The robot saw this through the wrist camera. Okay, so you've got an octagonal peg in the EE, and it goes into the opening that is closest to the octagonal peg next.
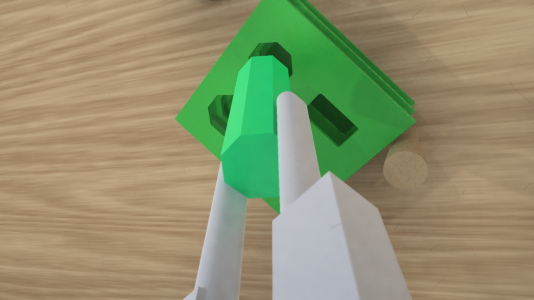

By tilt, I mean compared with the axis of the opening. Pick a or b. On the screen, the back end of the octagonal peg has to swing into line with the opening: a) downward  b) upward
b
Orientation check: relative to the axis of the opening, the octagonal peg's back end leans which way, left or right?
right
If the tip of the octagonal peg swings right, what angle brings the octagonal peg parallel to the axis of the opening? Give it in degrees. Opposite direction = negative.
18
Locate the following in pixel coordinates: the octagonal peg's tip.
(263,79)
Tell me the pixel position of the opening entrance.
(270,65)
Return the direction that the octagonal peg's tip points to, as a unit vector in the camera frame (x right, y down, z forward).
[0.00, -0.50, 0.87]
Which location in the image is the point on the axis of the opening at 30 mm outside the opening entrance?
(253,76)
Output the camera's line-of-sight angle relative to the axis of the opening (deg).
22
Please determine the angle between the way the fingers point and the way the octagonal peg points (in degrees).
0
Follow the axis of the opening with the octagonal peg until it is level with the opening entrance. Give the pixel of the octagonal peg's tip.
(281,66)
